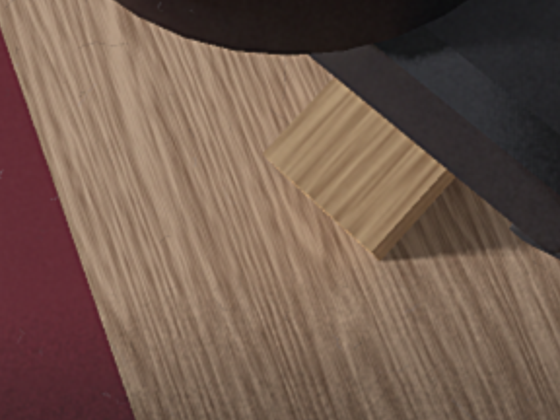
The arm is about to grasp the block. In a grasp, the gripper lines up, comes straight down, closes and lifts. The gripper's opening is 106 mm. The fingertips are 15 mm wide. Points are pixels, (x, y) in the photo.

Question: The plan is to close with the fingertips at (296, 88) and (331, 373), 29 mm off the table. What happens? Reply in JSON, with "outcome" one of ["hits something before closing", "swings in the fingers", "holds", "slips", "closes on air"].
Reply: {"outcome": "slips"}
